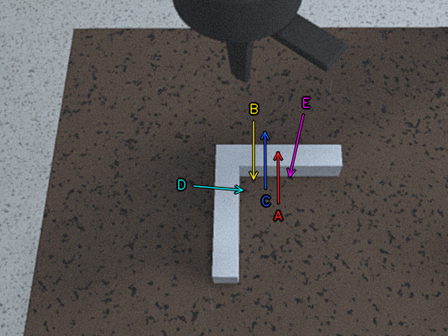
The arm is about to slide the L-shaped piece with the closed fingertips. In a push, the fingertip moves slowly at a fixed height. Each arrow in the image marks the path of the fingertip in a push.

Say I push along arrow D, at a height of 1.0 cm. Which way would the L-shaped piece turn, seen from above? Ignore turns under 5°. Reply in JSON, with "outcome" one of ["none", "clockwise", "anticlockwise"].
{"outcome": "none"}
